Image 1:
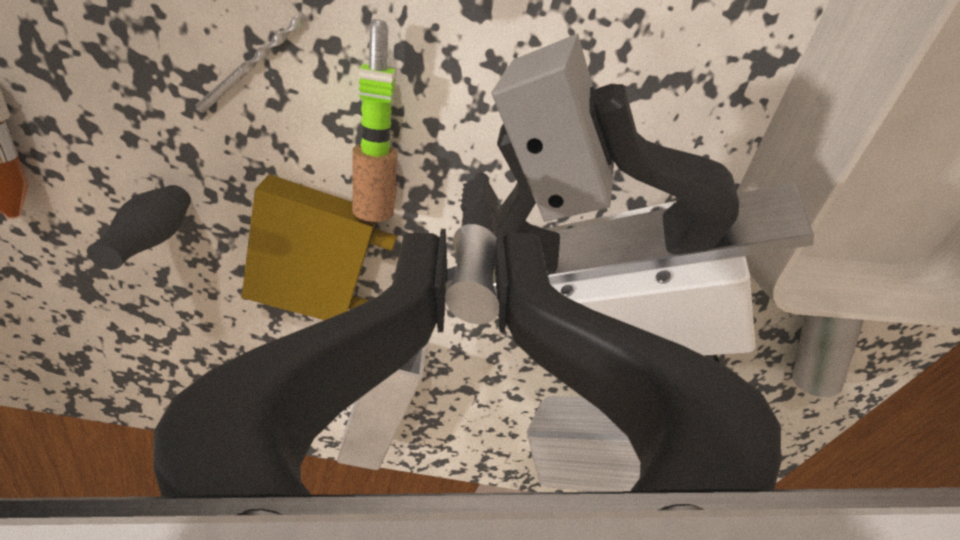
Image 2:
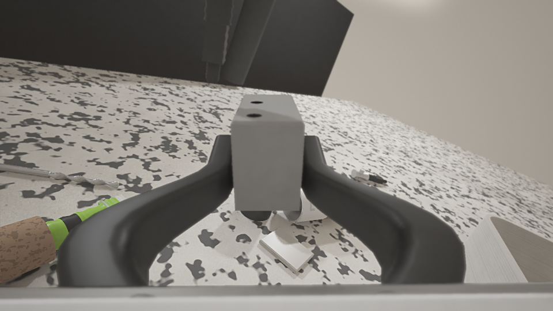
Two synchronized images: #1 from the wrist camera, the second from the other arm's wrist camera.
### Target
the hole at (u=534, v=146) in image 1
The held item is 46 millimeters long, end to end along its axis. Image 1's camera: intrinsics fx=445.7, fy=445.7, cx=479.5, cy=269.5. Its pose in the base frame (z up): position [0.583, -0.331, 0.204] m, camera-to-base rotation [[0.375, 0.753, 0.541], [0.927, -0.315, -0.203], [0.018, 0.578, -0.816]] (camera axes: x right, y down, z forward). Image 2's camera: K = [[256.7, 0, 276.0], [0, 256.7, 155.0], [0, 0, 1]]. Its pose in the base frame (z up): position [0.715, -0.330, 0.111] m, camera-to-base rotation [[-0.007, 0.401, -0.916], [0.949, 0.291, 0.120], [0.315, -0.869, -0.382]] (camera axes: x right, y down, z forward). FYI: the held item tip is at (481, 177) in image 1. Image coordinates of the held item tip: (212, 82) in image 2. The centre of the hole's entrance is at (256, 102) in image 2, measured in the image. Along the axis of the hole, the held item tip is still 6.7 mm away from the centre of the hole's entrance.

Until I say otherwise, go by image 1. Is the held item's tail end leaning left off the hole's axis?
No
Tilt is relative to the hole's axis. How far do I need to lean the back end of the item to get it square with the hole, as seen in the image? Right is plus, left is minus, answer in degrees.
-12°
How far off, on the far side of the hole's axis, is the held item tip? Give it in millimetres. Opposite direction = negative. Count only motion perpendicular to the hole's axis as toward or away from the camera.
11.2
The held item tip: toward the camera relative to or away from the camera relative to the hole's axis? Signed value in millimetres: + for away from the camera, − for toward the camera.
11.2
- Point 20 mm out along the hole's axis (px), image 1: (520, 184)
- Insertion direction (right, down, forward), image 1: [0.26, -0.64, 0.72]
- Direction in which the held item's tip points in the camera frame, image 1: [0.04, -0.67, 0.74]
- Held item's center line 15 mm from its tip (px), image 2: (216, 32)
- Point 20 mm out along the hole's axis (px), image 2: (256, 38)
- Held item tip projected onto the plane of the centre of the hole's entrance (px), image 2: (213, 102)
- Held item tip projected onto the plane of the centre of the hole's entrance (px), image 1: (487, 165)
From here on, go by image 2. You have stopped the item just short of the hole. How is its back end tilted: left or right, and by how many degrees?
Right, 10°
